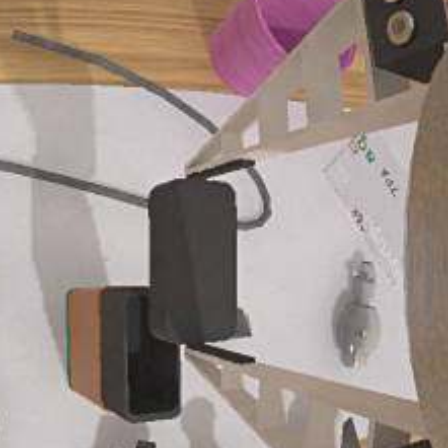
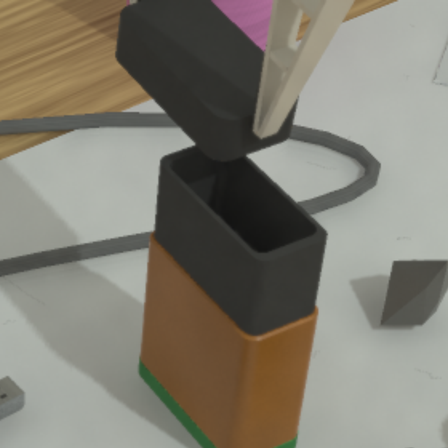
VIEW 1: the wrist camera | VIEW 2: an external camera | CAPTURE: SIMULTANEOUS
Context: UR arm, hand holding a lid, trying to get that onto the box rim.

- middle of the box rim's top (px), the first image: [153, 354]
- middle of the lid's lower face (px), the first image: [183, 261]
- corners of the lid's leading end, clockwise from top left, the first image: [147, 183], [214, 187], [215, 335], [148, 340]
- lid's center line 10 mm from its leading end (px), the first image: [198, 261]
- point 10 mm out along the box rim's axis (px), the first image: [165, 357]
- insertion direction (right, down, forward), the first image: [-0.32, 0.07, 0.95]
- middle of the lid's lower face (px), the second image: [201, 93]
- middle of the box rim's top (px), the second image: [241, 196]
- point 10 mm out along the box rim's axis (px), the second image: [245, 164]
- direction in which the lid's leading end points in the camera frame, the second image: [-0.03, 0.67, 0.74]
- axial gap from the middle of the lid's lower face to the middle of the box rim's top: 8.6 mm
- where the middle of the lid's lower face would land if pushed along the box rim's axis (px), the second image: [198, 121]
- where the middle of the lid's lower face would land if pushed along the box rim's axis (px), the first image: [172, 263]

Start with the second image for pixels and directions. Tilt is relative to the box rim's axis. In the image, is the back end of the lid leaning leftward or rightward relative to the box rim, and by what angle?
Rightward, 3°

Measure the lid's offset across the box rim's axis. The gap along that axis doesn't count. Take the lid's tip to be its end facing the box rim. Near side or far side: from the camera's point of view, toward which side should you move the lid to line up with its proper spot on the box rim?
Near side

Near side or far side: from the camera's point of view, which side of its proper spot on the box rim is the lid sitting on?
Far side

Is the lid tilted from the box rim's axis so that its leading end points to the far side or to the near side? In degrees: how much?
far side, 3°

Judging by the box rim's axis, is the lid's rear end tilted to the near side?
yes

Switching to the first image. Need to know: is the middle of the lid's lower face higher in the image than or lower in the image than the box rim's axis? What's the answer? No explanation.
higher

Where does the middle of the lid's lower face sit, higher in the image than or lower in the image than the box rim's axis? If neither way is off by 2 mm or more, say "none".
higher
